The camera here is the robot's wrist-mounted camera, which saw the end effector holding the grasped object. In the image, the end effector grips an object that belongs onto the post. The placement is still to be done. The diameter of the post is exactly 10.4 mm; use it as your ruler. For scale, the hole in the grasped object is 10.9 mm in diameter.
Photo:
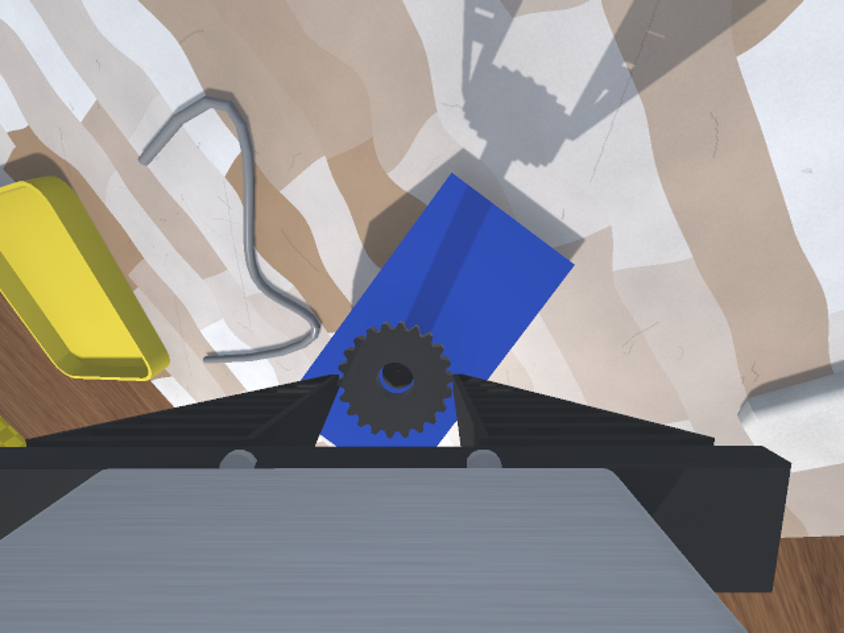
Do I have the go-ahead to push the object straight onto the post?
Yes. It's lined up and straight, so slide it straight on.
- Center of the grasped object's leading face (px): [396, 375]
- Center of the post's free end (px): [397, 374]
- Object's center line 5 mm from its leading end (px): [395, 379]
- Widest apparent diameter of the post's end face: 20 px
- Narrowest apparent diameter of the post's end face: 20 px
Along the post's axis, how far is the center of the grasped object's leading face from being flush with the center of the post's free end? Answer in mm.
Unclear from nearly end-on: roughly 0 to 6 mm. A side view would help.
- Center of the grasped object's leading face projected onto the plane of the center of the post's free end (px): [397, 374]
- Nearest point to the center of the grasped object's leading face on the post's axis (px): [397, 376]
